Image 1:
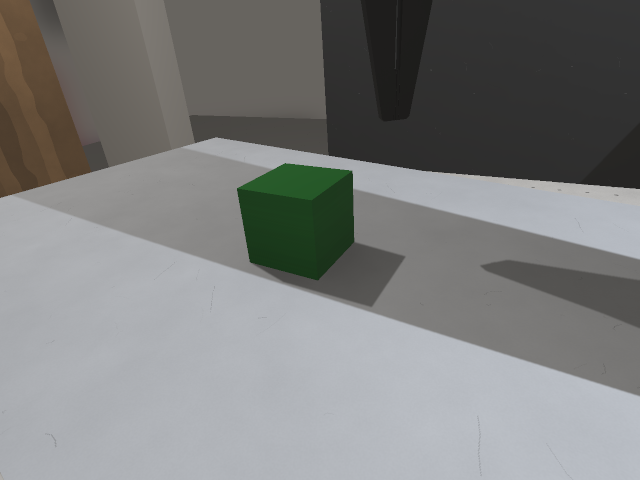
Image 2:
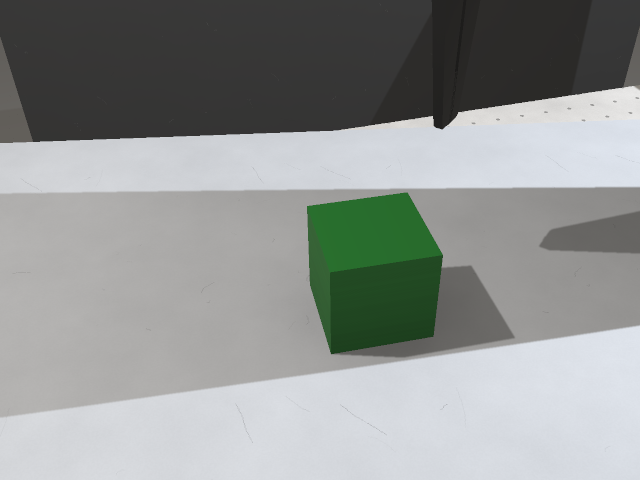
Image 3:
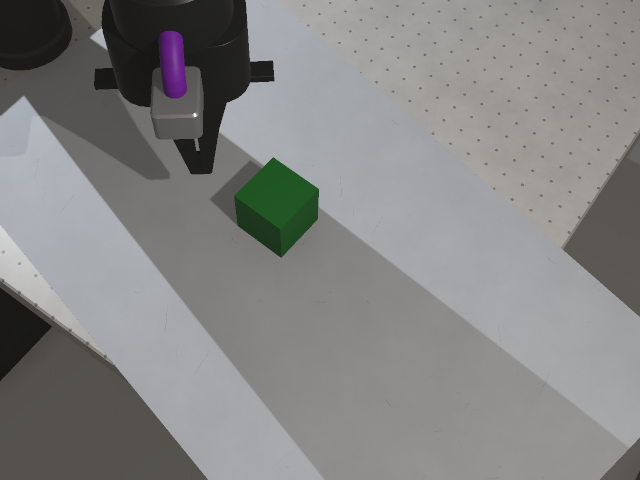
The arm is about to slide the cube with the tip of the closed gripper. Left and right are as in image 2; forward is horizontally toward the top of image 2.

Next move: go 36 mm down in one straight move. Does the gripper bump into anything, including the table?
No
